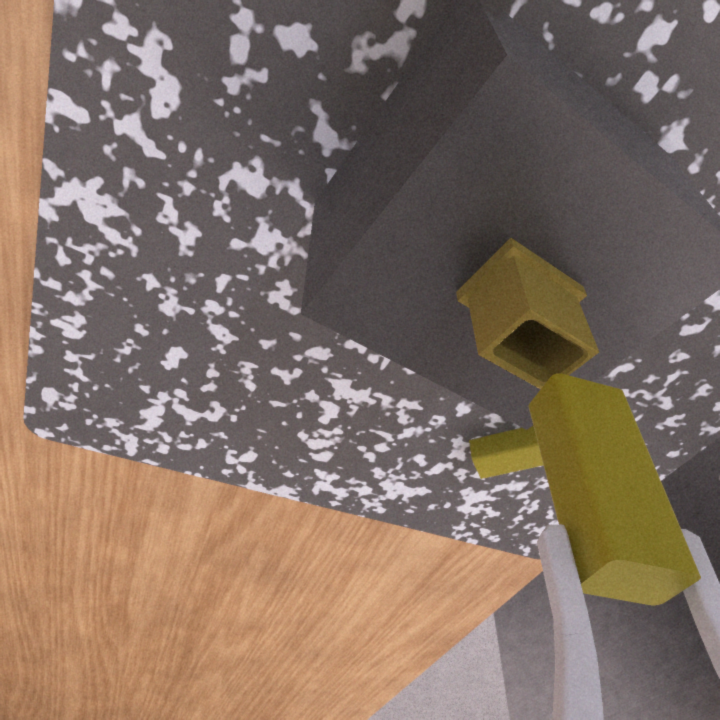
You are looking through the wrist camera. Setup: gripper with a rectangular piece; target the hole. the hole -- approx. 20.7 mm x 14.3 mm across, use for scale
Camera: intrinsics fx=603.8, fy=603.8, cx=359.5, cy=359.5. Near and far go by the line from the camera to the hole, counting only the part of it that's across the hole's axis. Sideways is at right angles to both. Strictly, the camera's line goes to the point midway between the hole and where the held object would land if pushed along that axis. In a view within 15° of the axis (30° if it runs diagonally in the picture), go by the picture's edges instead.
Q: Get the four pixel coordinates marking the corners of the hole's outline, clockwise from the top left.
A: (489, 354), (530, 319), (588, 354), (546, 386)
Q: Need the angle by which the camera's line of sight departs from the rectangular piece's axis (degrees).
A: 50°
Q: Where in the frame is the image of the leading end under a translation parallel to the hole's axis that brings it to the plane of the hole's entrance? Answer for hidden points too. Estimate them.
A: (566, 371)
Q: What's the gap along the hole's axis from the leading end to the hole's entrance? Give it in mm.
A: 9.9 mm
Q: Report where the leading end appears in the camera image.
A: (575, 399)
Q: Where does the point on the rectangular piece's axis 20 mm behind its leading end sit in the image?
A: (597, 464)
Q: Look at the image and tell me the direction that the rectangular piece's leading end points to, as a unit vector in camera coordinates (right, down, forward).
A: [0.01, -0.69, 0.72]
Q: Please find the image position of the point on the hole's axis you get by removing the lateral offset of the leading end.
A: (547, 382)
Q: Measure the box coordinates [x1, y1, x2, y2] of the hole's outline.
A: [489, 319, 588, 386]
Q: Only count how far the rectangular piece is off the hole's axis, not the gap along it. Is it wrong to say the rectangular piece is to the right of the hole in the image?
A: No
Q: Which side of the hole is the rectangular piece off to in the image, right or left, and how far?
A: Right, 5.1 mm
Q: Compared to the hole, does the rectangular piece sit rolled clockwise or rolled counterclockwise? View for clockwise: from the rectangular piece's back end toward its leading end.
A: Counterclockwise
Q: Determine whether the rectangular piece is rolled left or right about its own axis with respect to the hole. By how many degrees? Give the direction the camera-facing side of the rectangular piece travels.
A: Left, 16°
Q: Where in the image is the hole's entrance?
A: (539, 354)
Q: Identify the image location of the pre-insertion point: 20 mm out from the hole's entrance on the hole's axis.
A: (556, 413)
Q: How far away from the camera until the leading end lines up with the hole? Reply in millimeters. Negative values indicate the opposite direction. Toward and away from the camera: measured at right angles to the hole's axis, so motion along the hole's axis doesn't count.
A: -9.1
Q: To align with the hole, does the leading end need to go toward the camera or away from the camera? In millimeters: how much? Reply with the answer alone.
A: Toward, 9.1 mm
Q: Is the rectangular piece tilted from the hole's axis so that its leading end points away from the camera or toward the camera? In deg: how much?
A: 0°
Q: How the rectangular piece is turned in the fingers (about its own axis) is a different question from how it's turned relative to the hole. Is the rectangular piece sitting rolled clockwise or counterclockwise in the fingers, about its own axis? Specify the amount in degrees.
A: Clockwise, 16°
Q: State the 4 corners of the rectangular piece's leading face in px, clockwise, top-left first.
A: (554, 371), (626, 390), (594, 425), (525, 408)
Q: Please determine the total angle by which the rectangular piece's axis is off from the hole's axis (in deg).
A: 0°
